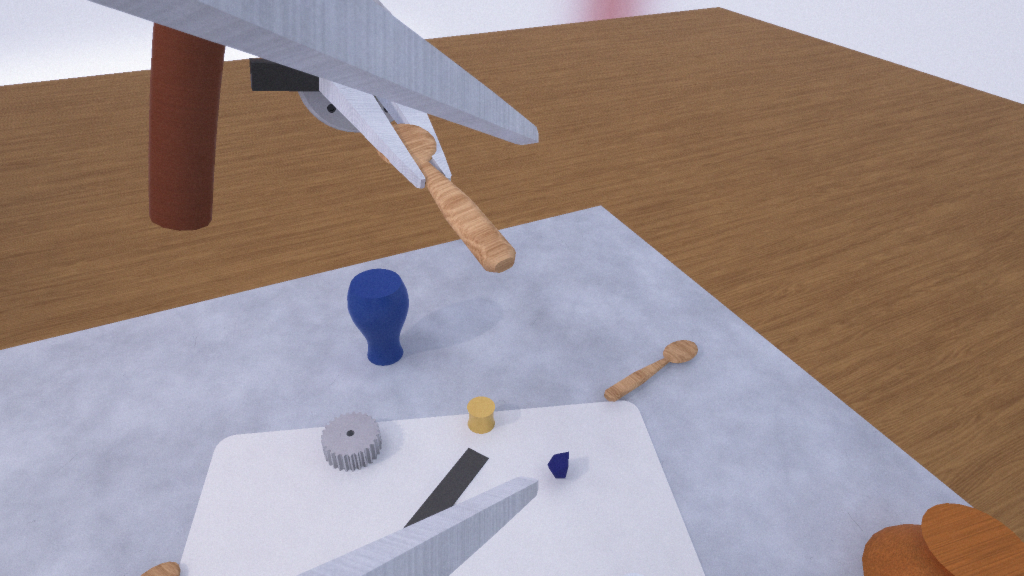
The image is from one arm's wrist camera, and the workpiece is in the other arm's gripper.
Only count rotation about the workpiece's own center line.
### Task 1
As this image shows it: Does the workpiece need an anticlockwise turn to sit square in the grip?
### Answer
no

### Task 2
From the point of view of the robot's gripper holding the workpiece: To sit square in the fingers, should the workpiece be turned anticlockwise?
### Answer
yes

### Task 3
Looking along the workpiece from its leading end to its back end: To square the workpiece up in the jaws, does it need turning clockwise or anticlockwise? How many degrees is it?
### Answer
20 degrees clockwise

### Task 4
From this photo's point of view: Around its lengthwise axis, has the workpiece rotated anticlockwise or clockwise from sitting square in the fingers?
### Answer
anticlockwise
